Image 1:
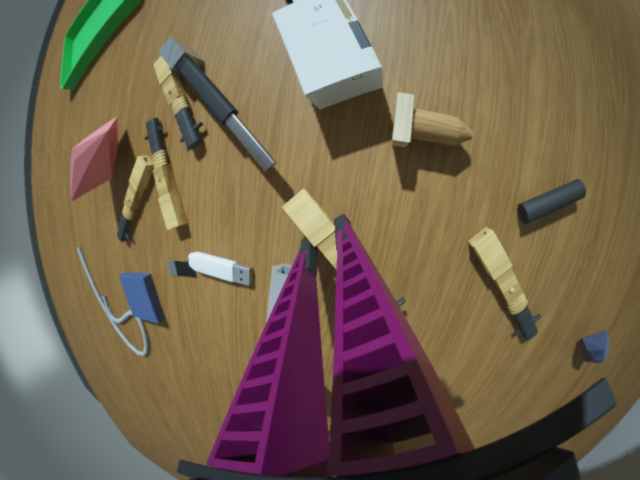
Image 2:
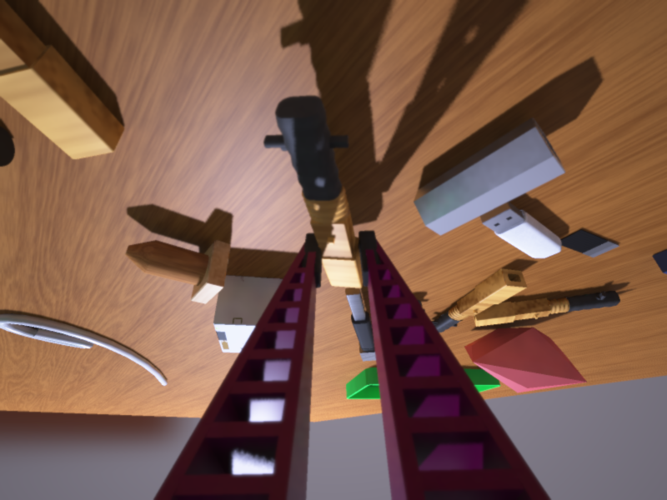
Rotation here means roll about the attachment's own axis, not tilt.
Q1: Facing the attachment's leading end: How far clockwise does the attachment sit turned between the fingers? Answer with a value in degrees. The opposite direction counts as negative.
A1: -10
